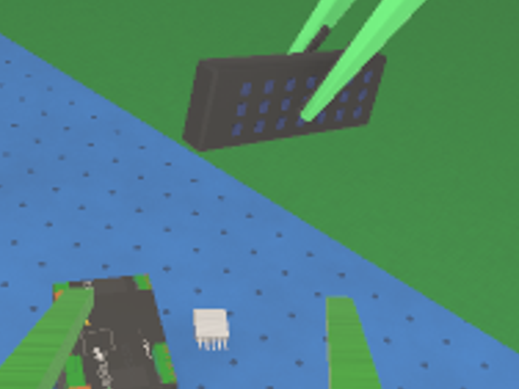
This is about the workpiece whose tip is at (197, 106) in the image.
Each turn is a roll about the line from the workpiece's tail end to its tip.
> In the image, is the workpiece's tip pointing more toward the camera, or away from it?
toward
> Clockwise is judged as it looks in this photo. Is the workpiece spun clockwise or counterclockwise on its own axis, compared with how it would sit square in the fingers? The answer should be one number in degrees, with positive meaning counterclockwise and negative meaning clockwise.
4
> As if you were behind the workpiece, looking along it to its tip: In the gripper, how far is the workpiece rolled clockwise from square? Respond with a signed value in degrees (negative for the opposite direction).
4
